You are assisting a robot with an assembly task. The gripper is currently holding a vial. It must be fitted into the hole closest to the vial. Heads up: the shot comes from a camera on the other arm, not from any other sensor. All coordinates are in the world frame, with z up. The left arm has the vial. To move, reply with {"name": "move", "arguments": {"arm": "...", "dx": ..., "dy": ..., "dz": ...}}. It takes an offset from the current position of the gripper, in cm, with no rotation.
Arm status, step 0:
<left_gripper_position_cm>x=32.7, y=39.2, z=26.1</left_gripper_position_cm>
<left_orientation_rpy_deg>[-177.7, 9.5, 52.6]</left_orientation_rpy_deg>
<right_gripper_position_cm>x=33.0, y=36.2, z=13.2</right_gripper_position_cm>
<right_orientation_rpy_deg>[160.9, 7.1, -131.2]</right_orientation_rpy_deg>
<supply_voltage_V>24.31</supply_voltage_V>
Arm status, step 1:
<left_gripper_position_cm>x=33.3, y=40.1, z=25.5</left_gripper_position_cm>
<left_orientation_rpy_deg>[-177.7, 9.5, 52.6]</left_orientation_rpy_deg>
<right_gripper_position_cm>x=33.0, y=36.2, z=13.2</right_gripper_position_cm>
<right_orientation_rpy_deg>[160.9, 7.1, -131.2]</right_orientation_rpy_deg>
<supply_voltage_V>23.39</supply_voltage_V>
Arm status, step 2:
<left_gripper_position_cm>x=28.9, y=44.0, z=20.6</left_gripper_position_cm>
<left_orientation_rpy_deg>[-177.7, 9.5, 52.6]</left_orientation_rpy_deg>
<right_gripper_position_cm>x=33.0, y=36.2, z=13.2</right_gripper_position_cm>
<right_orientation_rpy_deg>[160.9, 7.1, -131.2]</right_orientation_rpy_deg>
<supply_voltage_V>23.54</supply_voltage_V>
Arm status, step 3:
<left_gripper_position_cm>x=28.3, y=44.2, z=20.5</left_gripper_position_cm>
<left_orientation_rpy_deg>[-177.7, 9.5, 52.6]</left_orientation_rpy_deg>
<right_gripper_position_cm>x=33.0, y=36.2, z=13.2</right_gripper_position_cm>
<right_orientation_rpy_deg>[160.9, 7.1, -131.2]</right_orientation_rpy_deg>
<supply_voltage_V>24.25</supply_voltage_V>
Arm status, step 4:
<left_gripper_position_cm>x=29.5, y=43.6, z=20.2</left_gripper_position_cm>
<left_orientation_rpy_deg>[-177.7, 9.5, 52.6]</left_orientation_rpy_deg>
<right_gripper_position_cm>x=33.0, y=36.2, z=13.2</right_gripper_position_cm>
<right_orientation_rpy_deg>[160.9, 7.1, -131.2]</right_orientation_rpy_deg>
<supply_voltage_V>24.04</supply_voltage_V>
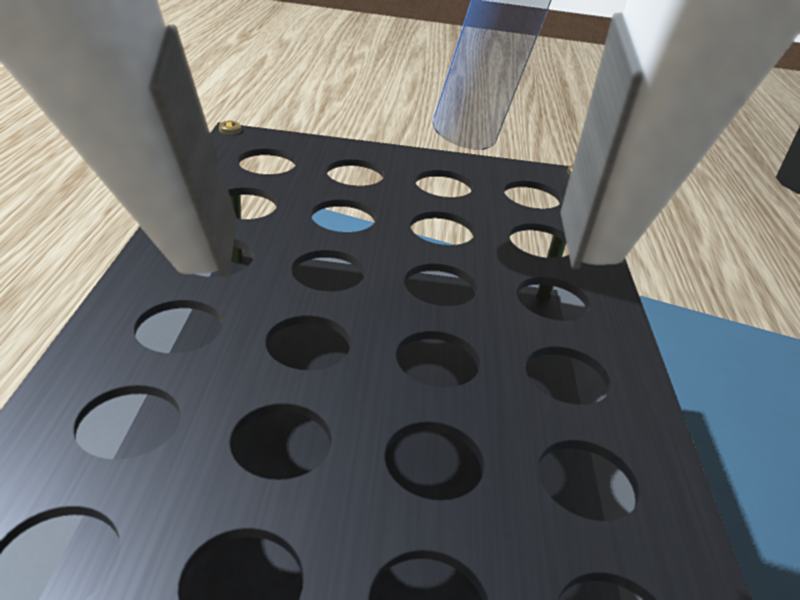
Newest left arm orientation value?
[-177.7, 9.5, 52.6]

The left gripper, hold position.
{"name": "move", "arguments": {"arm": "left", "dx": 0.0, "dy": 0.0, "dz": 0.0}}
